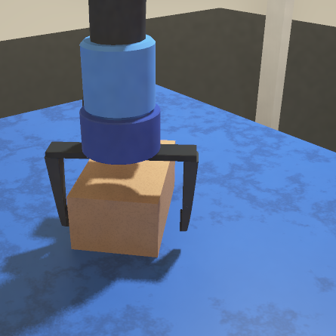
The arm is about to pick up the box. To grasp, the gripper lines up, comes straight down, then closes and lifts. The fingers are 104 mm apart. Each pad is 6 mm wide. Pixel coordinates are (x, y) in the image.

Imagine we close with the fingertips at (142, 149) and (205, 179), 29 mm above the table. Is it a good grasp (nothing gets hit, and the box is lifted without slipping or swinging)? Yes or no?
No
